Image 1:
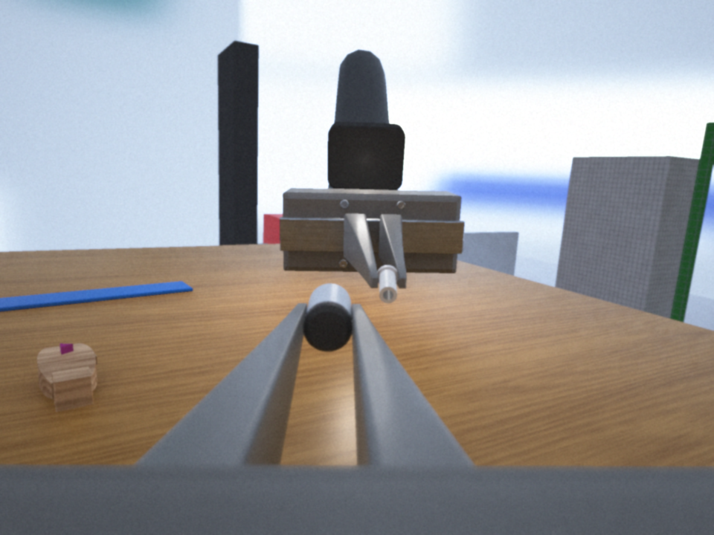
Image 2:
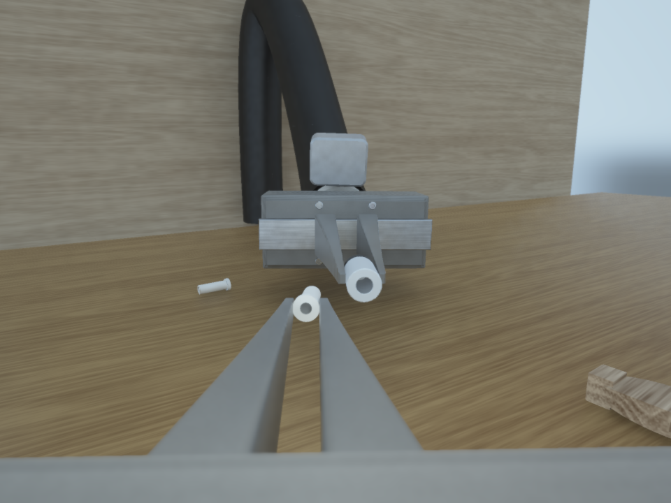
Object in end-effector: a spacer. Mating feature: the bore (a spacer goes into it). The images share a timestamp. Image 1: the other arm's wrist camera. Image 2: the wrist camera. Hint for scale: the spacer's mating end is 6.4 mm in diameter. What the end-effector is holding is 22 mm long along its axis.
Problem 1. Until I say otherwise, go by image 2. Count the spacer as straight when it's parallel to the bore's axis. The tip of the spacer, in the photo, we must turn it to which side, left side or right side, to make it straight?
left
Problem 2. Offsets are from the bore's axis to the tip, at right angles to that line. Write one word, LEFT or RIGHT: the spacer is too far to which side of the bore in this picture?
LEFT
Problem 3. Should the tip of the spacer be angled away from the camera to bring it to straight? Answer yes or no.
no
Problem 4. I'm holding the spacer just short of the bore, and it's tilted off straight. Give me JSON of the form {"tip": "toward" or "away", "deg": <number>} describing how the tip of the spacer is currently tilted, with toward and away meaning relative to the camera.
{"tip": "away", "deg": 6.6}
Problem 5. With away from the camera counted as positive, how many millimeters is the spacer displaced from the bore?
-3.5 mm
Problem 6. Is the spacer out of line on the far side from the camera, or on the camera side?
On the camera side, 3.5 mm.
